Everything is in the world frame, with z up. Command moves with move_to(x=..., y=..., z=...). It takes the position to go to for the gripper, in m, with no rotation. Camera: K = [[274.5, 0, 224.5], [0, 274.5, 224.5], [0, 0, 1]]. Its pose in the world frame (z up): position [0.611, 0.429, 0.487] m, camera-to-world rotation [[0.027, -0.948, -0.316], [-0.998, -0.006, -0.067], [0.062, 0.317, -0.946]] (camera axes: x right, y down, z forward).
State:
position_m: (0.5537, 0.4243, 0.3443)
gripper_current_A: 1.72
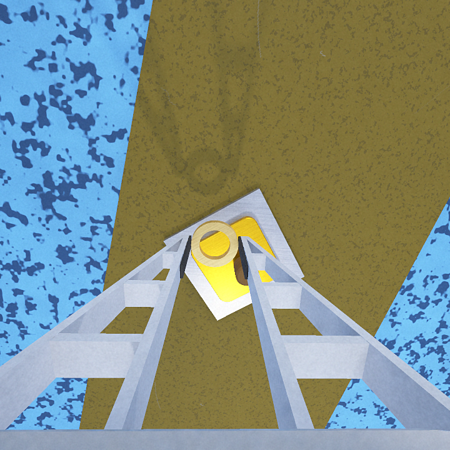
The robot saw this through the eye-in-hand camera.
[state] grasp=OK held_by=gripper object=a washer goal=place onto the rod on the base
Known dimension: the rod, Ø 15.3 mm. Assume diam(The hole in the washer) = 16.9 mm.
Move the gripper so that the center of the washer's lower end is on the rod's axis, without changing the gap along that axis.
move_to(x=0.5257, y=0.4026, z=0.3443)
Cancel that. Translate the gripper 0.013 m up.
move_to(x=0.5537, y=0.4243, z=0.3573)
